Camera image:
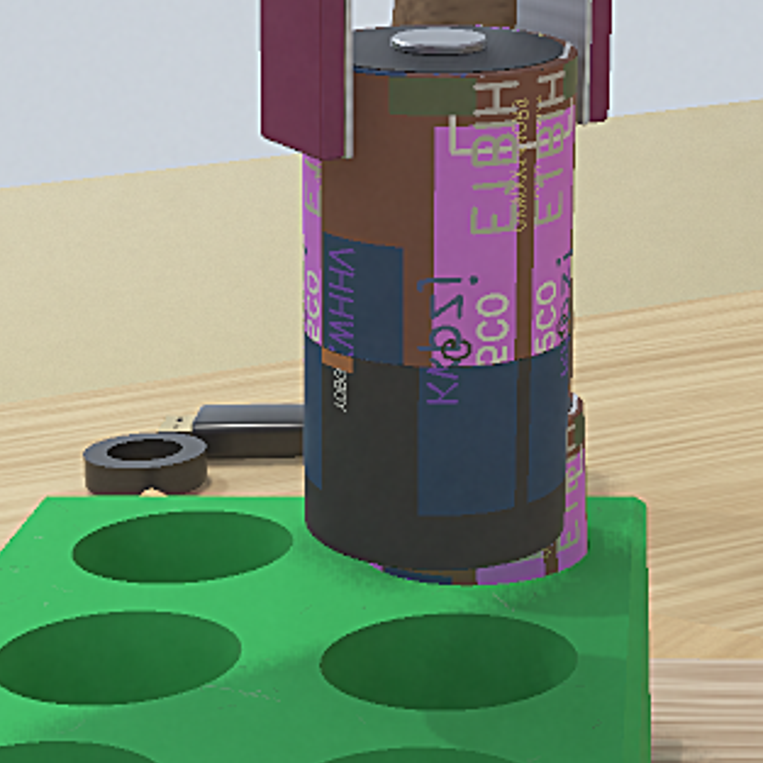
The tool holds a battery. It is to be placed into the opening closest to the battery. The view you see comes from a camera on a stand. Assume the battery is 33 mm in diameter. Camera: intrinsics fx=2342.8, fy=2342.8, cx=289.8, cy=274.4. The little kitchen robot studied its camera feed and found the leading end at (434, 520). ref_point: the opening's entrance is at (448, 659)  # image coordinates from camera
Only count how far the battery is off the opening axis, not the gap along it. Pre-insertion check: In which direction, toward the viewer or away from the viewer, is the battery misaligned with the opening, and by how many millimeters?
Toward the viewer, 1.6 mm
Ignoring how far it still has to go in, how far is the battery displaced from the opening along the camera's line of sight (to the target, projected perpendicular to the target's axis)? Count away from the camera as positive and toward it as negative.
-1.6 mm
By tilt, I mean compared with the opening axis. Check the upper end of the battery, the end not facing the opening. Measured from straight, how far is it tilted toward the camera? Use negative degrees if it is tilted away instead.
4°
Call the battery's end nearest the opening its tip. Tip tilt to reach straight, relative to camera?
4° toward the camera.
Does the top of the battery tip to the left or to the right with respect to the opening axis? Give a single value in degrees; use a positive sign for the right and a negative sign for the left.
3
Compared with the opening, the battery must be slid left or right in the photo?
Right
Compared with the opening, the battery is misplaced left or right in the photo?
Left
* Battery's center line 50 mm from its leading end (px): (438, 136)
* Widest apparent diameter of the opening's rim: 258 px
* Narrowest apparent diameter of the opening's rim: 97 px
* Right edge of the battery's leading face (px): (564, 522)
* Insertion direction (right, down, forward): [0.05, 0.98, 0.21]
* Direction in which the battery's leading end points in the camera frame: [0.01, 0.96, 0.28]
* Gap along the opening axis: 19.4 mm
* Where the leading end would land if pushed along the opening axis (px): (439, 664)
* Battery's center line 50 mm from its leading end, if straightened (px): (418, 132)
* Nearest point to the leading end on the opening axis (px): (442, 516)
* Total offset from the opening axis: 1.9 mm
